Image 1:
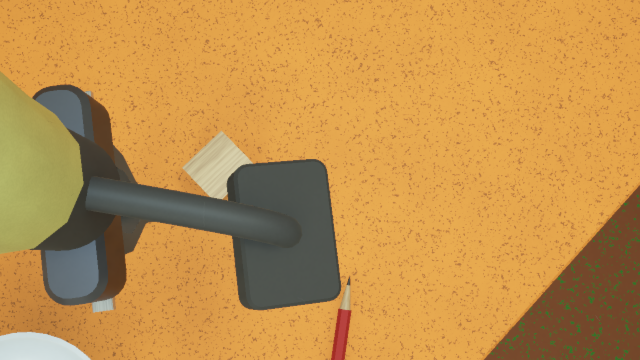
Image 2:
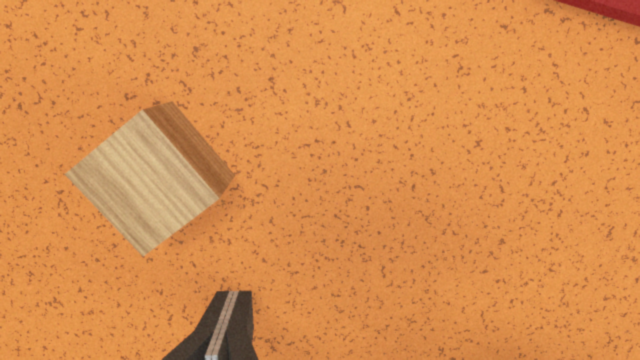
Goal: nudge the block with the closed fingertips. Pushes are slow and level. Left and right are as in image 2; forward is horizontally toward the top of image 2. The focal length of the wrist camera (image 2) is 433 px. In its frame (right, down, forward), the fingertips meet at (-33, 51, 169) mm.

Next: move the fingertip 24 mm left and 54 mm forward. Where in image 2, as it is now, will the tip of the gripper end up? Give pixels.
(161, 175)

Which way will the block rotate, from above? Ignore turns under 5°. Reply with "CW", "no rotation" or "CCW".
CW

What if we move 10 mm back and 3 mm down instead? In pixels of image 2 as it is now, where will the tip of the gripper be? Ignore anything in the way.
(238, 326)

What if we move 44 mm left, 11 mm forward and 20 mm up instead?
(93, 315)

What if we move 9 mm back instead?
(236, 330)

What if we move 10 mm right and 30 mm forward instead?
(257, 237)
